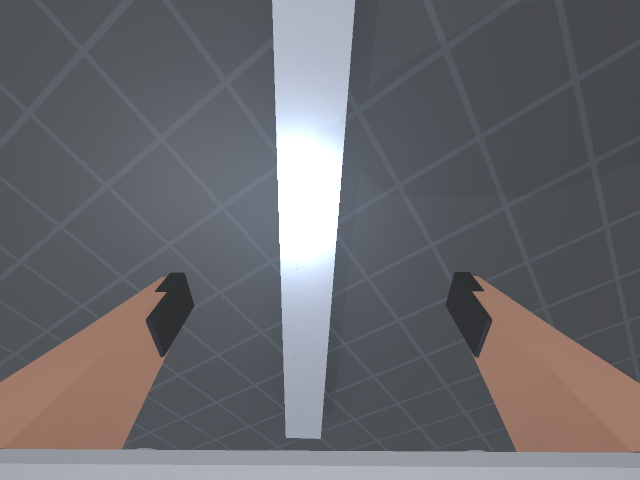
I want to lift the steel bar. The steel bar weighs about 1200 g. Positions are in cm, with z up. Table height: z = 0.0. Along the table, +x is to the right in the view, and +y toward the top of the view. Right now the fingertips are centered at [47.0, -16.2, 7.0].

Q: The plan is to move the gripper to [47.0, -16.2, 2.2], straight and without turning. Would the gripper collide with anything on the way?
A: No.

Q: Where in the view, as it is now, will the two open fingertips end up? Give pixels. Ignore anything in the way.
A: [232, 226] and [408, 225]

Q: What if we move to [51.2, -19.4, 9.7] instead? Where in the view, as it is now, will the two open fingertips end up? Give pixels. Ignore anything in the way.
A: [319, 440] and [608, 441]

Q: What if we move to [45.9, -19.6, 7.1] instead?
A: [177, 365] and [398, 366]
